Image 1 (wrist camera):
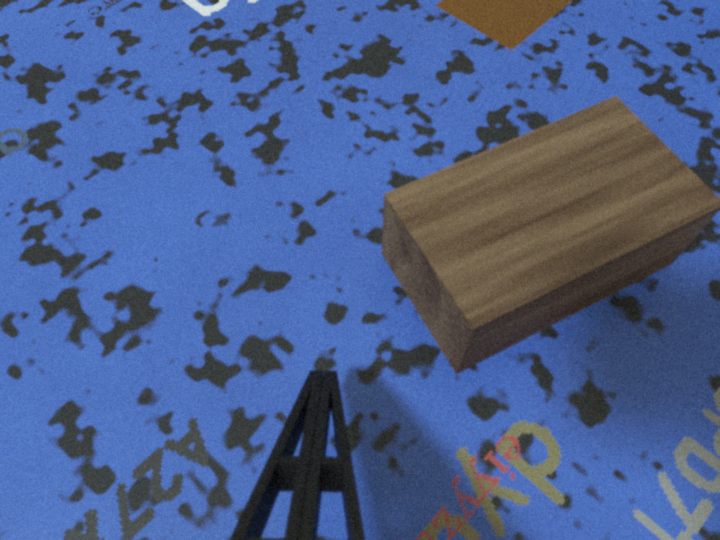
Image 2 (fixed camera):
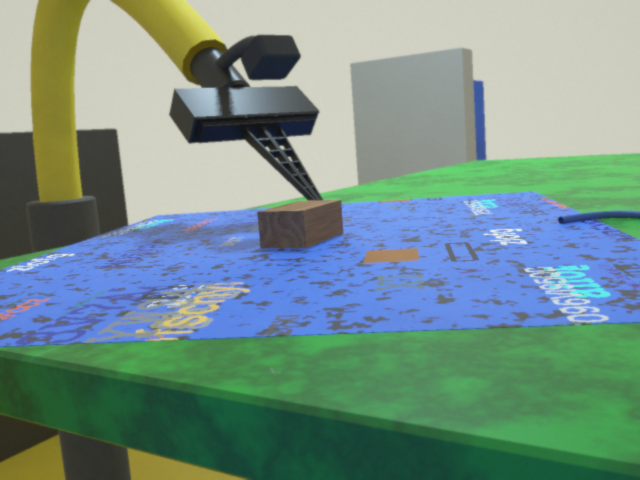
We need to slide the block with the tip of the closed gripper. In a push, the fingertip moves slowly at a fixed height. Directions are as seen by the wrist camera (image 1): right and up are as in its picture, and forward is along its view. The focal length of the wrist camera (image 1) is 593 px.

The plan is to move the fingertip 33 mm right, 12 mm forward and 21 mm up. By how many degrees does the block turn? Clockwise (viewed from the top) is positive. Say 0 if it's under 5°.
0
